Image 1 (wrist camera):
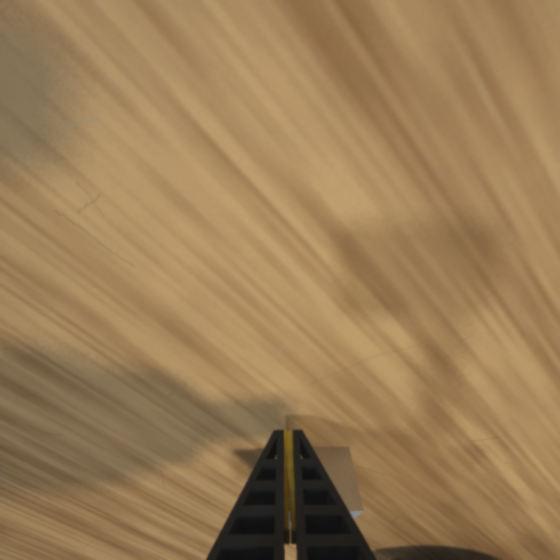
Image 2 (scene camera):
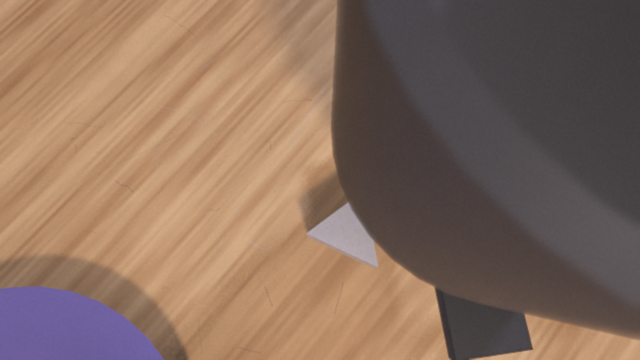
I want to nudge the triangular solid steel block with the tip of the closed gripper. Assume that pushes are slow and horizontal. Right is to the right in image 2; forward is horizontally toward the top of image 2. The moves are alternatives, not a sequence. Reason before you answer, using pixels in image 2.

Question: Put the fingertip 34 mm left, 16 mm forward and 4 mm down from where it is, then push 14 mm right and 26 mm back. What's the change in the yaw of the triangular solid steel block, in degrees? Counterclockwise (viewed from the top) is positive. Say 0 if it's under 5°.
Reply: Center of mass: (348, 232)
Path: (333, 169) to (365, 225)
Looking along the push, its line passes 9 mm left of the center of mass.
Pushing on the left turns it clockwise.
Answer: -57

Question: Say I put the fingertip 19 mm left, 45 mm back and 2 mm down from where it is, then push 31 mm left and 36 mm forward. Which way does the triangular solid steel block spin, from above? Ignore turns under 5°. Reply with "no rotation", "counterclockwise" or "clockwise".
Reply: Center of mass: (348, 232)
Path: (368, 303) to (298, 221)
Looking along the push, its line passes 13 mm left of the center of mass.
Pushing on the left turns it clockwise.
Answer: clockwise

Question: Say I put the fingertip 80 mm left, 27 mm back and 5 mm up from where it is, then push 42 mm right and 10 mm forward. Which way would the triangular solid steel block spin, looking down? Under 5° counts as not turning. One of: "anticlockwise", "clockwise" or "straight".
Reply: Center of mass: (348, 232)
Path: (227, 262) to (324, 238)
Looking along the push, its line passes 1 mm right of the center of mass.
The fingertip meets that side 46° from head-on, so it slides along it, and the force ends up left of the center of mass.
That turns it clockwise.
Answer: clockwise

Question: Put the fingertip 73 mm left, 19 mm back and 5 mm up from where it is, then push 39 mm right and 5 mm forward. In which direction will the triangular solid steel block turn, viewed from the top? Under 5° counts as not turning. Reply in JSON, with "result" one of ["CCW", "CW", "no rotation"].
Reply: Center of mass: (348, 232)
Path: (243, 243) to (334, 231)
Looking along the push, its line passes 1 mm left of the center of mass.
That leaves almost no lever to turn it.
Answer: {"result": "no rotation"}
